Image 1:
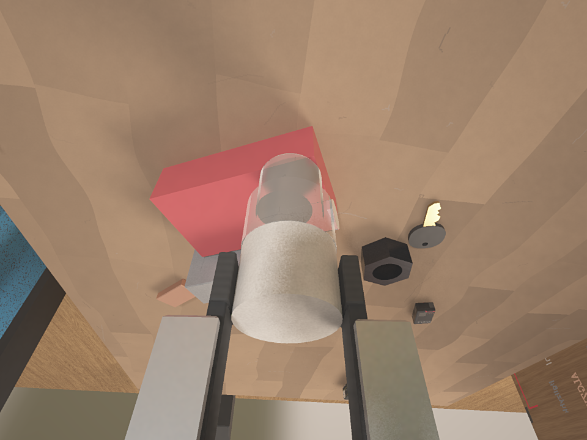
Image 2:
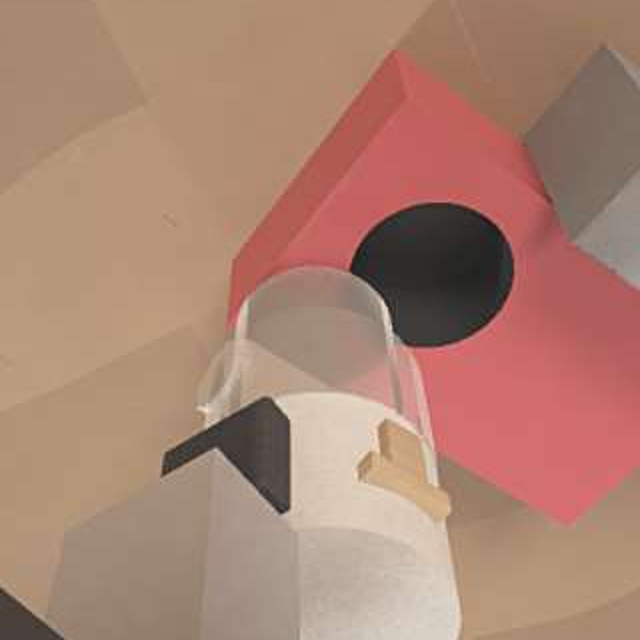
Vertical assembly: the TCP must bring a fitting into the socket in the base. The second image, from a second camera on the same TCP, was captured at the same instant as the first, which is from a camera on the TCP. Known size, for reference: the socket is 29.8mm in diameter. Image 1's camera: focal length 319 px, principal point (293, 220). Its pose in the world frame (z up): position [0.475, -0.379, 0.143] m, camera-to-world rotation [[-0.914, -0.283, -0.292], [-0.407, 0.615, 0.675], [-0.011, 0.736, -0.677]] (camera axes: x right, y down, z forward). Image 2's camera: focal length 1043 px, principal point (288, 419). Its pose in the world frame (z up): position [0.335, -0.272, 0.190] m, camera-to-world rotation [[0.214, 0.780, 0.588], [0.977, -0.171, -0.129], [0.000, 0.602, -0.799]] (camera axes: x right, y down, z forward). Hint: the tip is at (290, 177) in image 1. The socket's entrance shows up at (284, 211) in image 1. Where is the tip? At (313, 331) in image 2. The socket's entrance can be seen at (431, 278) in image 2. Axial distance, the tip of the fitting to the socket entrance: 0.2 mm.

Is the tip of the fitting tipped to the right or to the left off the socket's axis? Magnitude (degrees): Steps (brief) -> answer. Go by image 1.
Tip at (290, 177)
50 mm back along its center line: (288, 264)
If it were straight, that would be at (288, 264)
The difference has a component of 0.0 px to the right
At about 2.71 px/mm, that's 0.0 / 2.71 = 0.0 mm
Its tail end leans asin(0.0 / 50) = 0° that way
=> 0°

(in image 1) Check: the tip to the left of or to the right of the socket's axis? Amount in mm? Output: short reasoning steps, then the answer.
Tip at (290, 177), socket at (284, 211)
Gap along the axis ≈ 0.2 mm
Pushed straight in, it lands at (290, 177)
Its miss has a component of 5.2 px to the right
Scale that way ≈ 1.99 px/mm
Offset = 5.2 / 1.99 = 2.6 mm
=> right, 2.6 mm

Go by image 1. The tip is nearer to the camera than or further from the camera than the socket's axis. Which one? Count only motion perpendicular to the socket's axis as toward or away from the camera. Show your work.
Image 1: tip at (290, 177), socket at (284, 211)
Image 2: tip at (313, 331), socket at (431, 278)
Let g be the gap along the axis, d the offset away from image 1's camera, and s the offset to the right in image 1
s ≈ 2.6 mm
In image 1 it looks -16.3 mm out along the axis: 0.72 g + 0.7 d - 0.01 s = -16.3
In image 2 it looks -23.2 mm across the axis (right is positive): 0.95 d - 0.32 s = -23.2
Solving: g = 0.3 mm, d = -23.5 mm
=> nearer

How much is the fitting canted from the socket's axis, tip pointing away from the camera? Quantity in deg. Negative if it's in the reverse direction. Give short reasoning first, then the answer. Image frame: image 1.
If it were straight, the fitting would be seen about 40° from end-on
It's seen about 40° from end-on
Its tail end leans 40 - 40 = 0°
=> 0

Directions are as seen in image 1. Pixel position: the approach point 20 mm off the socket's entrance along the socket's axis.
(283, 240)

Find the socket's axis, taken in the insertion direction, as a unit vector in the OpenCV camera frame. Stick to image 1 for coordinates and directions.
[0.01, -0.74, 0.68]

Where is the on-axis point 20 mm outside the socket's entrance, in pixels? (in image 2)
(444, 339)

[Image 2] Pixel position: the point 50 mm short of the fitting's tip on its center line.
(320, 513)

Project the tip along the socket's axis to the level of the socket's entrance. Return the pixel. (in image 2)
(313, 330)
